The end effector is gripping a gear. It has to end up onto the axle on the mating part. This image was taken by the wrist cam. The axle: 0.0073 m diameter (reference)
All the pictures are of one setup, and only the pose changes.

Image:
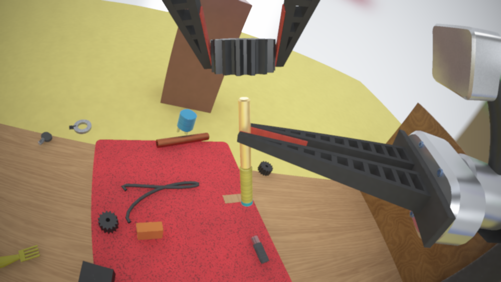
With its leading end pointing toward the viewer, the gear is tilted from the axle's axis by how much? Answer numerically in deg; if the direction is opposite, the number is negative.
+1
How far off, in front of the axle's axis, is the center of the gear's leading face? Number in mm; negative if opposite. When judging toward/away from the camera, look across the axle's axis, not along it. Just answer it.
+4.2
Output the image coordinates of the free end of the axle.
(244, 98)

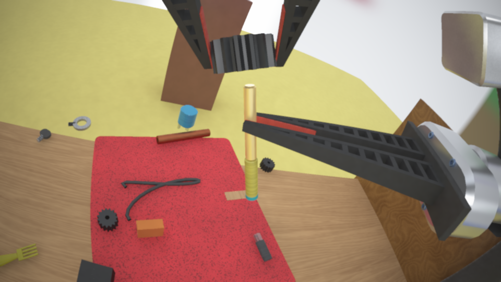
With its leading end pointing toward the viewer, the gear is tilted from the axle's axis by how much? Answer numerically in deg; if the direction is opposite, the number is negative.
+8
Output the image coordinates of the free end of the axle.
(249, 85)

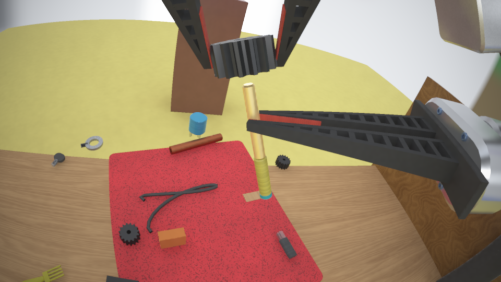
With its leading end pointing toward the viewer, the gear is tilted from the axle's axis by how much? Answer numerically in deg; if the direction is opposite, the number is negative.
0
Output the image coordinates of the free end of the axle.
(248, 84)

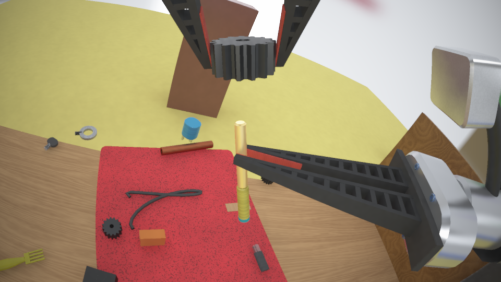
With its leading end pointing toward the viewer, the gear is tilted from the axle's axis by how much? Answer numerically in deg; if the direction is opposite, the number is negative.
-7
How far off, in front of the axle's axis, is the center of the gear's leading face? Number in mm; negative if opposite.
+2.3
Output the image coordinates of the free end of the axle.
(240, 122)

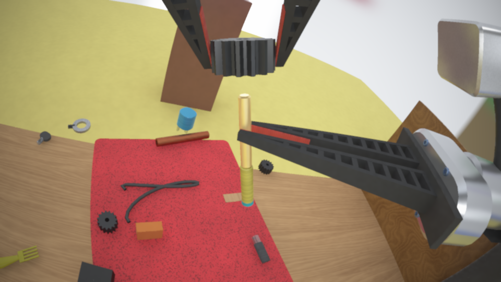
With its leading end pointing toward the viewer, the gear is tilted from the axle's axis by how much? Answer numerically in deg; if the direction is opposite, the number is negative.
0
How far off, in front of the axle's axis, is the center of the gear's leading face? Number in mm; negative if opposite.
0.0
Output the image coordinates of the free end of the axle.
(244, 95)

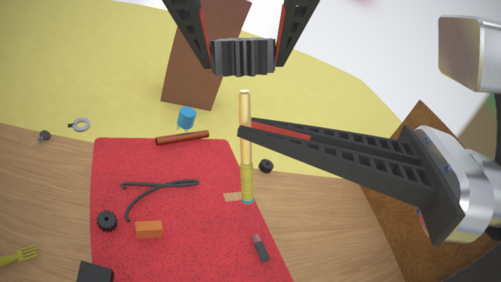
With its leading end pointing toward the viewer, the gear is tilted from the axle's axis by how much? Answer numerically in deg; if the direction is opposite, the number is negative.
0
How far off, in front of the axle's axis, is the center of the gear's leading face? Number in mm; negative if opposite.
-0.1
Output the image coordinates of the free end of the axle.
(244, 90)
